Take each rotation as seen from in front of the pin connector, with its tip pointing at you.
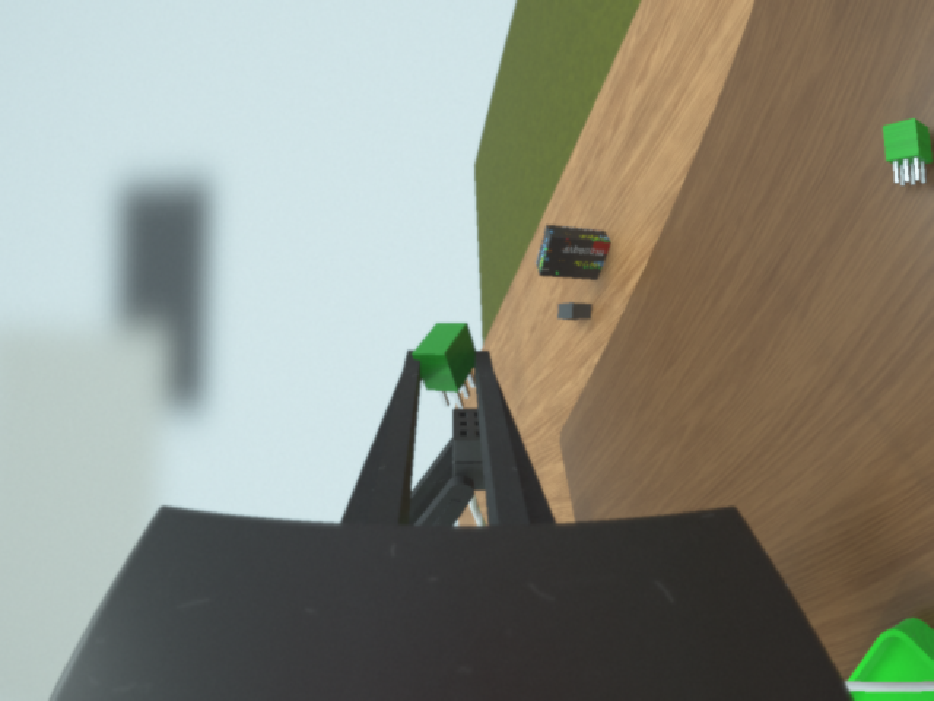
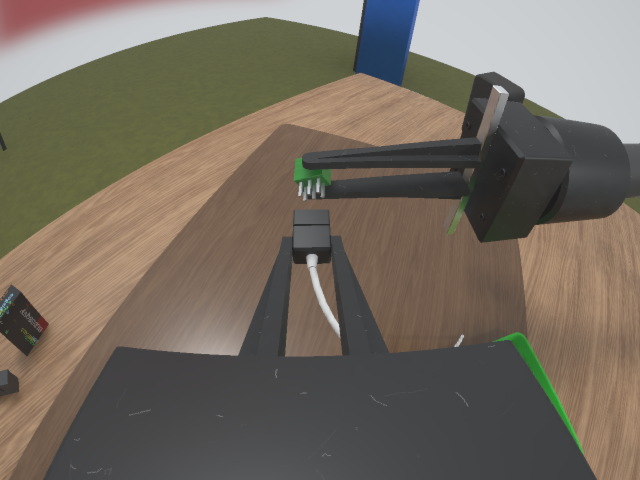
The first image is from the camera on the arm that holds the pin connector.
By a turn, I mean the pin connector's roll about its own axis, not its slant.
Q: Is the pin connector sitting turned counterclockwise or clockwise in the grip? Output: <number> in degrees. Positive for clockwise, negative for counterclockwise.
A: -26
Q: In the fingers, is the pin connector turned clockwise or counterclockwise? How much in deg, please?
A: counterclockwise, 26°
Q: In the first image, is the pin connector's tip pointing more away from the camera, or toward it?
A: away
